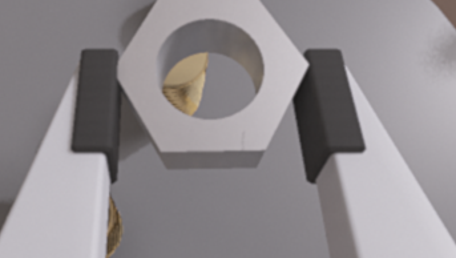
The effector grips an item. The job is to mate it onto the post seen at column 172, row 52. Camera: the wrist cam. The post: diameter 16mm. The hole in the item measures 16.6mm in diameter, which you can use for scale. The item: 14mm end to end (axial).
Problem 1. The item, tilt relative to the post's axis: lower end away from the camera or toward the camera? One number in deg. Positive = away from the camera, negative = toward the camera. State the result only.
1.6
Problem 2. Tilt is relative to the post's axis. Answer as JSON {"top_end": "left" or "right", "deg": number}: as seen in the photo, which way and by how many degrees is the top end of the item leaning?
{"top_end": "left", "deg": 4.1}
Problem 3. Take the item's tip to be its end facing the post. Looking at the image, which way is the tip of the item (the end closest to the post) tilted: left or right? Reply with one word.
right
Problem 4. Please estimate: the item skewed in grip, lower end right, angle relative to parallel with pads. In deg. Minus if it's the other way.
4.3
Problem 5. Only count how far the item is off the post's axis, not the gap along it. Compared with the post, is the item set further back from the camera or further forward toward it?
Further forward
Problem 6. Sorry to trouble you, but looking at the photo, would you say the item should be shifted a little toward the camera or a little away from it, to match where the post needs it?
away
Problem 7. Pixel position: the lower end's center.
(208, 95)
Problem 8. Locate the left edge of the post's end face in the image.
(138, 47)
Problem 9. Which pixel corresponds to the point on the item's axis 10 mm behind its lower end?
(209, 75)
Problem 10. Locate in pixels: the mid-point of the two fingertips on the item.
(208, 69)
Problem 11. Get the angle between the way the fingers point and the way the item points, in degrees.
76.8°
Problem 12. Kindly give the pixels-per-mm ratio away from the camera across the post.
4.3
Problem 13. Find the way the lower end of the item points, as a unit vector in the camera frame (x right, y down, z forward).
[0.08, 0.39, 0.92]
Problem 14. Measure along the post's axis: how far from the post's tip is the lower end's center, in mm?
13.8 mm
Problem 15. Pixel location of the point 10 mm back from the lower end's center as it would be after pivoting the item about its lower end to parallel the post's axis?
(213, 74)
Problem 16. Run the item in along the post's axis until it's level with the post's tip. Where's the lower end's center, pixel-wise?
(202, 119)
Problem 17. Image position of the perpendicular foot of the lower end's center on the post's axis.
(173, 22)
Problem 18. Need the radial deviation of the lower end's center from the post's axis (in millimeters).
15.7 mm
